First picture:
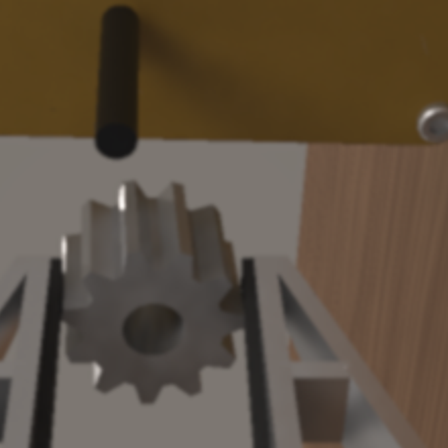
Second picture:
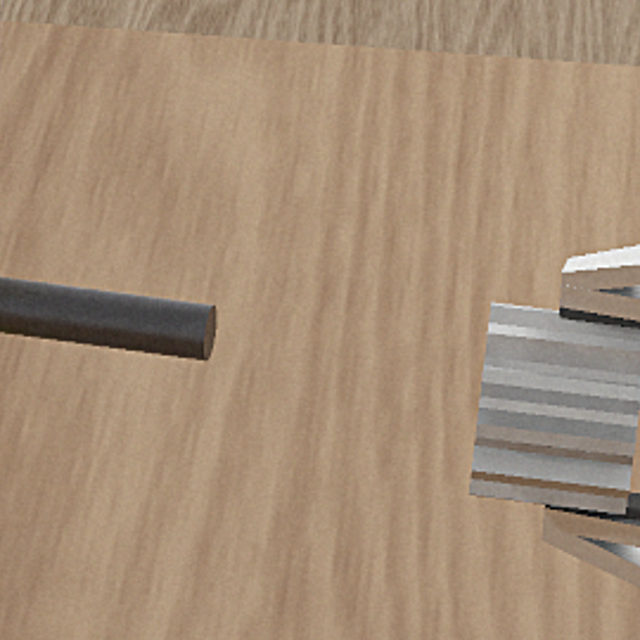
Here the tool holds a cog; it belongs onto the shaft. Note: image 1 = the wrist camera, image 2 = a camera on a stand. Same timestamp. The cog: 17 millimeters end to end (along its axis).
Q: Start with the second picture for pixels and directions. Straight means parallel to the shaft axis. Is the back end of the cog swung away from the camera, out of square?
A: Yes
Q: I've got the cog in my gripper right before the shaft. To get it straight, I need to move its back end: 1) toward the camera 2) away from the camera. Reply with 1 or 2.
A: 1
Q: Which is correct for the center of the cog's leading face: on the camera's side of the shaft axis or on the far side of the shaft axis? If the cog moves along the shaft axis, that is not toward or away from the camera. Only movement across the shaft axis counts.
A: far side
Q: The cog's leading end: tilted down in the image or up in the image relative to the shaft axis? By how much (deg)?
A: 1° down
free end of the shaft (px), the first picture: (116, 141)
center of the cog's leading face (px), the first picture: (147, 254)
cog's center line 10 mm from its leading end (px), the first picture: (151, 298)
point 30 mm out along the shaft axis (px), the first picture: (111, 276)
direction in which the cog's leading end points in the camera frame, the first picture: [-0.04, -0.54, 0.84]
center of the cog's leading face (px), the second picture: (480, 398)
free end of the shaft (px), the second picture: (210, 333)
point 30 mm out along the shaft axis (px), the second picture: (484, 370)
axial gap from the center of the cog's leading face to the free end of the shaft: 29 mm
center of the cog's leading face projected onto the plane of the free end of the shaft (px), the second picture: (214, 361)
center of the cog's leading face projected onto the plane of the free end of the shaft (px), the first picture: (148, 124)
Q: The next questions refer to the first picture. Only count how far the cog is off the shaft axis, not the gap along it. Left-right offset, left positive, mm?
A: -4 mm
